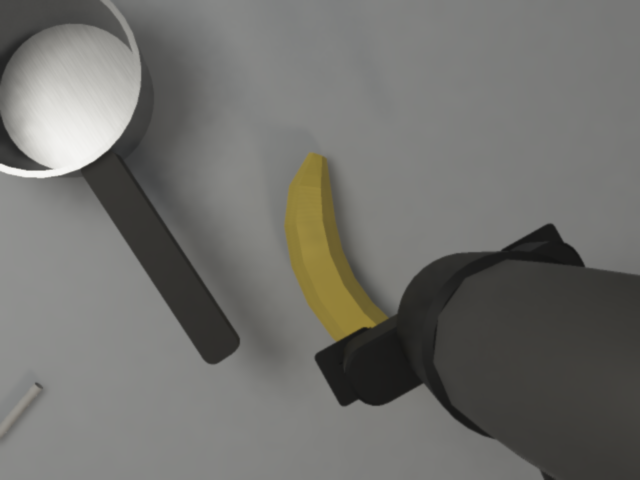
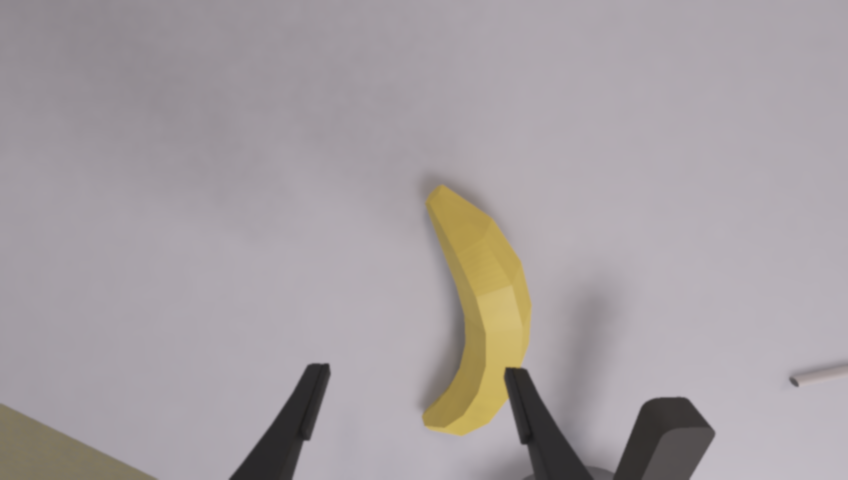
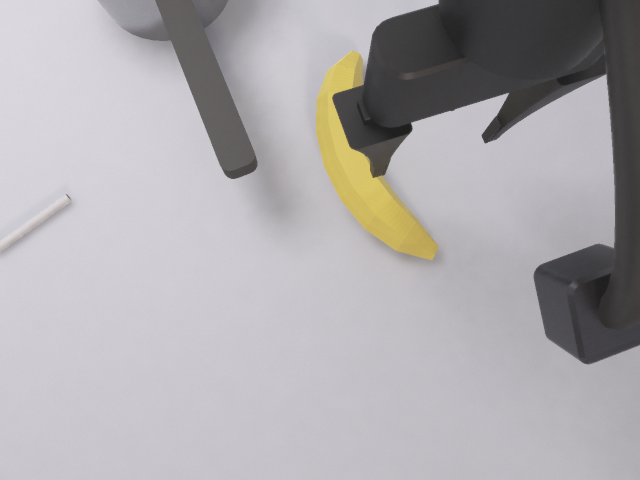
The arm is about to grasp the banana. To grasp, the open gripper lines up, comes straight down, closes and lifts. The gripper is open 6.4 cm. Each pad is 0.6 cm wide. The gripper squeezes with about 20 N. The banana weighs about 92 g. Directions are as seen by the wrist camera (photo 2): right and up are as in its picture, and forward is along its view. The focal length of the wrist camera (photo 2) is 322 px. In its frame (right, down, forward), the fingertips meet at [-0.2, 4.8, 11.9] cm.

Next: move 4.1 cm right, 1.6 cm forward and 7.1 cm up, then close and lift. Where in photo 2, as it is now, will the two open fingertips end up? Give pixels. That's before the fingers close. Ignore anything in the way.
[439, 182] and [592, 186]

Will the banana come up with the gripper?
No

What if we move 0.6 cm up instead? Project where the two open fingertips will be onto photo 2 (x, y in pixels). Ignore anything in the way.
[330, 350] and [503, 354]

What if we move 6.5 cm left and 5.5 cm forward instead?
[238, 327] and [357, 330]

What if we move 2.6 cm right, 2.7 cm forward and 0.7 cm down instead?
[405, 360] and [546, 362]
